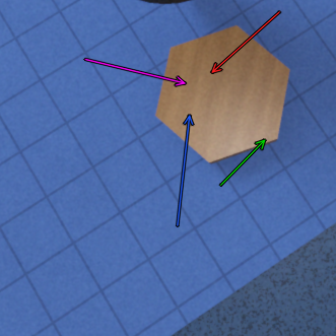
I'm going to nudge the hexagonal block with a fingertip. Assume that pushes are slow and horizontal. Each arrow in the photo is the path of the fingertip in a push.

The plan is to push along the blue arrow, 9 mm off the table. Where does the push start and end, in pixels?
From (177, 225) to (189, 115)

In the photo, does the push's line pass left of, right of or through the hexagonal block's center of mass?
Left of it

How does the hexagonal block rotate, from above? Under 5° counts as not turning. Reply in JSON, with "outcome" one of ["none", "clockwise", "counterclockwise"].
{"outcome": "clockwise"}
